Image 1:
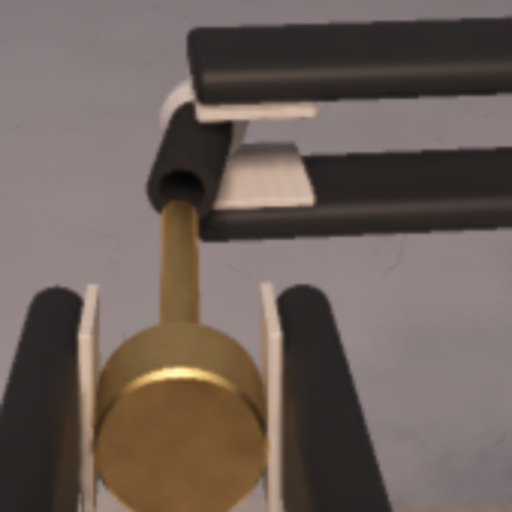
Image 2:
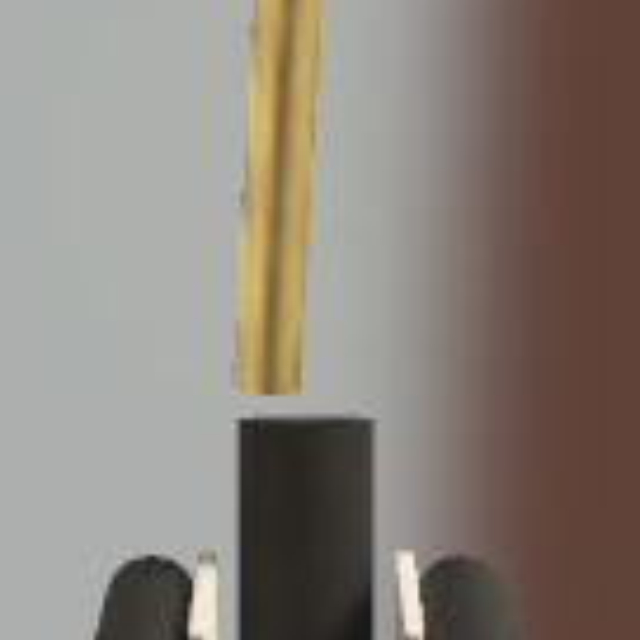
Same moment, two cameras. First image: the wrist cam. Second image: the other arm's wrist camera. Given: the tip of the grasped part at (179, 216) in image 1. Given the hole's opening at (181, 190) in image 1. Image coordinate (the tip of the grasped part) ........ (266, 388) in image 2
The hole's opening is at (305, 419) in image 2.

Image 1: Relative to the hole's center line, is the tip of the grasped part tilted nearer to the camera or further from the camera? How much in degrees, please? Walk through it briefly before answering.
Tip at (179, 216)
50 mm back along its center line: (180, 435)
If it were straight, that would be at (103, 460)
The difference has a component of 42.9 px nearer to the camera
At about 9.13 px/mm, that's 42.9 / 9.13 = 4.7 mm
Its back end leans asin(4.7 / 50) = 5° that way, so its tip points further from the camera
Final answer: Further, 5°

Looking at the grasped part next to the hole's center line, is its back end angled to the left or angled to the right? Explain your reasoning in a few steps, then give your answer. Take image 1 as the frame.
Tip at (179, 216)
50 mm back along its center line: (180, 435)
If it were straight, that would be at (103, 460)
The difference has a component of 65.7 px to the right
At about 10.93 px/mm, that's 65.7 / 10.93 = 6.0 mm
Its back end leans asin(6.0 / 50) = 7° that way, so its tip points to the left
Final answer: Right

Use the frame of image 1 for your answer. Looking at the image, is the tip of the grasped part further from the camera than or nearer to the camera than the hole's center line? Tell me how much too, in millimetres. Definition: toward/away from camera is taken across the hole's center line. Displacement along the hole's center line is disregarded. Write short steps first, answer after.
Image 1: tip at (179, 216), hole at (181, 190)
Image 2: tip at (266, 388), hole at (305, 419)
Let g be the gap along the axis, d the offset away from image 1's camera, and s the offset to the right in image 1
s ≈ 0.6 mm
In image 1 it looks 3.0 mm out along the axis: 0.45 g + 0.89 d = 3.0
In image 2 it looks 1.9 mm out along the axis: 1.0 g + 0.01 d - 0.04 s = 1.9
Solving: g = 1.9 mm, d = 2.4 mm
Final answer: Further, 2.4 mm
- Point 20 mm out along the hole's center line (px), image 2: (305, 106)
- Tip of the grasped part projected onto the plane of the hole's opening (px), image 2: (266, 419)
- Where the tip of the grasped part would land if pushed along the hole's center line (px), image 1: (181, 209)

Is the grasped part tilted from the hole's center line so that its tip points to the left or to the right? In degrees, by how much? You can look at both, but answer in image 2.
Left, 3°

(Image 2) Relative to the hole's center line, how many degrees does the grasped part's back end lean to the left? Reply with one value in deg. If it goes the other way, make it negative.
-3
